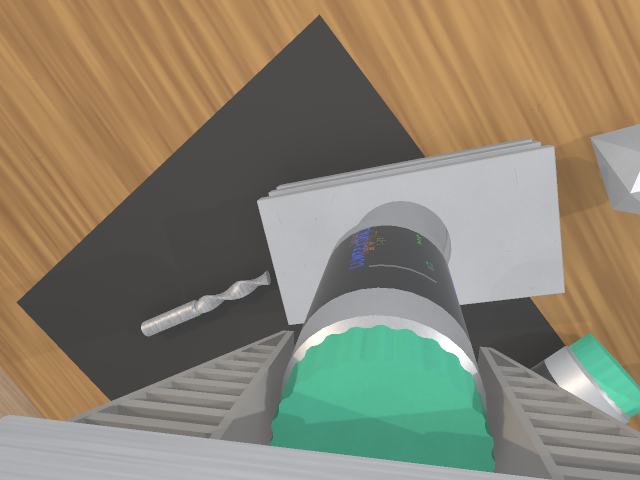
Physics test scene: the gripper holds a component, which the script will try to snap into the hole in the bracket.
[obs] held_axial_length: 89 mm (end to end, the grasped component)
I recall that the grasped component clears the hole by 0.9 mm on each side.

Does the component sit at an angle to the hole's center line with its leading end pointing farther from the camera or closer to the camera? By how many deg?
closer, 1 deg
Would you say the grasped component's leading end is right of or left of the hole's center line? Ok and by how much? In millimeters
left, 4.9 mm
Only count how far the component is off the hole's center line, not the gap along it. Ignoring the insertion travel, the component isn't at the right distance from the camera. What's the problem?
It's too close to the camera.
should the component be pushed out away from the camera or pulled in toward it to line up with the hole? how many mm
pushed out away from the camera, 4.7 mm
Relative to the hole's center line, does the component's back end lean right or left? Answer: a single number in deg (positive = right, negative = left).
1
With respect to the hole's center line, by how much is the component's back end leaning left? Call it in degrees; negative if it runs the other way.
-1
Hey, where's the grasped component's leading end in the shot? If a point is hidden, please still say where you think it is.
(386, 273)
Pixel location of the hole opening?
(400, 249)
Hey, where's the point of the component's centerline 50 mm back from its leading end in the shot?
(383, 345)
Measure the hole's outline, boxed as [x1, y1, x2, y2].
[351, 201, 451, 294]
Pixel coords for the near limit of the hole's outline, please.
(403, 201)
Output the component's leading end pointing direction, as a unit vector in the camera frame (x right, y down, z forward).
[0.14, -0.32, 0.94]
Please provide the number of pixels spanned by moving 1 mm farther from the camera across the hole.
2.0
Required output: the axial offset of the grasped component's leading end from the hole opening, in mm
43.7 mm
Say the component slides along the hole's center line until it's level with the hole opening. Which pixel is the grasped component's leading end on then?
(390, 239)
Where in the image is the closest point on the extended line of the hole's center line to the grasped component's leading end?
(399, 286)
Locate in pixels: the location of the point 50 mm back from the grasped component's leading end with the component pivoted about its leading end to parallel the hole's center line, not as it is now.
(379, 341)
